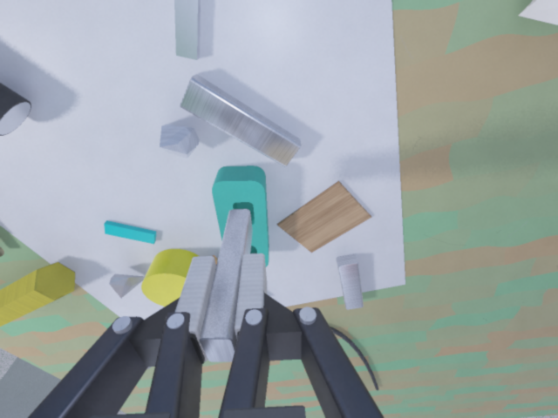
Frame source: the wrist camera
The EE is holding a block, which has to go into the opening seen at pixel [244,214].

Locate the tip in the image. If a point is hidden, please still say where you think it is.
(241, 221)
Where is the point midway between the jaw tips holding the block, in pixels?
(231, 271)
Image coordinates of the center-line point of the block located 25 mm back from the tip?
(234, 262)
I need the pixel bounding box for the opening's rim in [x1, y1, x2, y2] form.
[232, 202, 255, 225]
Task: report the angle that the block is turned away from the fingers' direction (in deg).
4
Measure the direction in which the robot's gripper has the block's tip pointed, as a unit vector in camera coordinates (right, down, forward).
[0.00, -0.62, 0.79]
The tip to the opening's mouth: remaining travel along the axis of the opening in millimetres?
24 mm
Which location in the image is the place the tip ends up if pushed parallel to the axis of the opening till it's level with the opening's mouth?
(245, 192)
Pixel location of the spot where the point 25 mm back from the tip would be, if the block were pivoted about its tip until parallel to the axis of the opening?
(234, 262)
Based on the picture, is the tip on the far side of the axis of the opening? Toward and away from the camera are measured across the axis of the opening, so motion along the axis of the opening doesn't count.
No
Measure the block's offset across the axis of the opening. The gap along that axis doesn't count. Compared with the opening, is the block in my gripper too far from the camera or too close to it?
It's too close to the camera.
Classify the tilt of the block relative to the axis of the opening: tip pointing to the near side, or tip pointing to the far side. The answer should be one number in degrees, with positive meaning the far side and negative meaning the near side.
0
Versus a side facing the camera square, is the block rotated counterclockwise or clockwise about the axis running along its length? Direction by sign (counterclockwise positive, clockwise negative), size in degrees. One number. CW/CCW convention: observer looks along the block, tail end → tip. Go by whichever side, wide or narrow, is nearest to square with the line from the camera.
14
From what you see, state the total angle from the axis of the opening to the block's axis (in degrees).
0
